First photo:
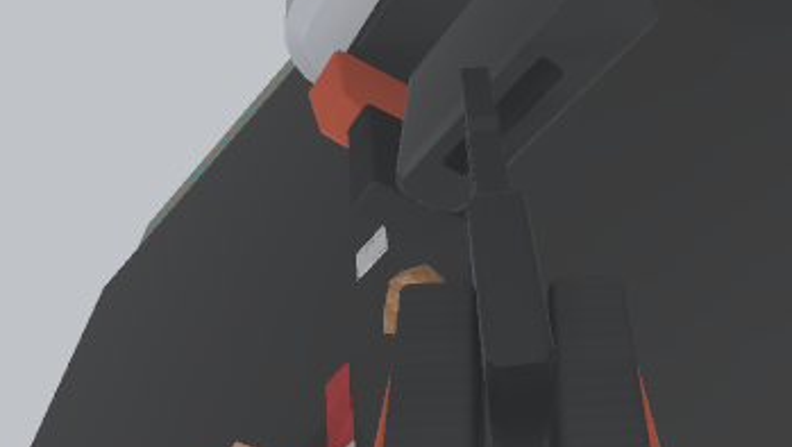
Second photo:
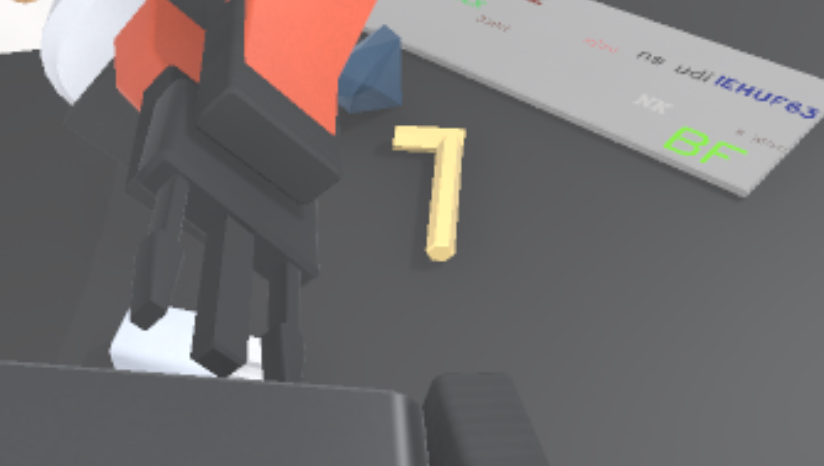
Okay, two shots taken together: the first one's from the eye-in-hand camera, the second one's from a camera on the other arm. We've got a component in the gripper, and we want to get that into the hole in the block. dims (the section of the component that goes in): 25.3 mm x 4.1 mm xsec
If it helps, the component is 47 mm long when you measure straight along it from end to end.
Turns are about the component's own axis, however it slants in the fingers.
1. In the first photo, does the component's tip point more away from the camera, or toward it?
away
